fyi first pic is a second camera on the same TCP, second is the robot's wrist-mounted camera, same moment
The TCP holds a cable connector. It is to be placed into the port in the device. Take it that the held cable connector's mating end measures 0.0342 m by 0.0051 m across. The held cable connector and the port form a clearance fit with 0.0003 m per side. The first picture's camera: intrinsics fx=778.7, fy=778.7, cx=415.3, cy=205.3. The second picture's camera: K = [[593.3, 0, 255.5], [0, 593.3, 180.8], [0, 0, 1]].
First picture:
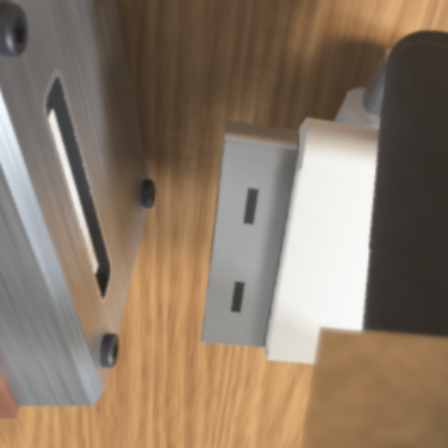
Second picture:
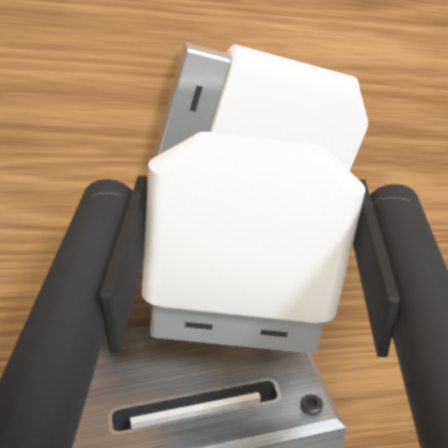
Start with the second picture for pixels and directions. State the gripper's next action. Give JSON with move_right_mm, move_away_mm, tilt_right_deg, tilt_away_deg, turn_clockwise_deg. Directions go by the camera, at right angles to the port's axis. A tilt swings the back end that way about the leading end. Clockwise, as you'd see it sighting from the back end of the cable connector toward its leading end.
{"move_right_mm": -8.5, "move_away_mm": -3.5, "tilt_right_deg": -8, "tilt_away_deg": -1, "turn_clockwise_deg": -14}
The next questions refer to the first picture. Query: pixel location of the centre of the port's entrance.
(82, 200)
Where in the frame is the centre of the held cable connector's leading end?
(212, 238)
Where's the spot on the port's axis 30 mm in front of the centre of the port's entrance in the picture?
(331, 209)
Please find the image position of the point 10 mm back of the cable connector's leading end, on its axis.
(287, 247)
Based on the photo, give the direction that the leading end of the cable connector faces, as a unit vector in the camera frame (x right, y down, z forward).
[-0.97, -0.13, -0.22]
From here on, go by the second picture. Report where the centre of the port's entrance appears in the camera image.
(196, 404)
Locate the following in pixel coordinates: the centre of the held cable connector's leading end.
(234, 337)
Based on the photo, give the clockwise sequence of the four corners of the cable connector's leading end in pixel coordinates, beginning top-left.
(153, 321), (315, 337), (317, 354), (149, 337)
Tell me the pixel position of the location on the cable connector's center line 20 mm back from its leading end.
(246, 256)
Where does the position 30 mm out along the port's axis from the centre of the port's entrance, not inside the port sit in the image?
(188, 290)
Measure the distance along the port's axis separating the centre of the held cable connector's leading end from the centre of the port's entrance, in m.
0.014
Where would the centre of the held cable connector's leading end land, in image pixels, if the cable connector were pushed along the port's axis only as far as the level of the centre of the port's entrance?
(235, 388)
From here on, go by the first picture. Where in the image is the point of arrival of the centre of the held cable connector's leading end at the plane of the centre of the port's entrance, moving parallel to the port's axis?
(100, 234)
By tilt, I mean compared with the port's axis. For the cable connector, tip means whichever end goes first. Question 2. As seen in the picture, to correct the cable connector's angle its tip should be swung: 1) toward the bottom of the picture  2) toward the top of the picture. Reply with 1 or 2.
1
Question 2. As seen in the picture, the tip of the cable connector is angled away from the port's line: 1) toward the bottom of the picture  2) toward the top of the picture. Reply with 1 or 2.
2
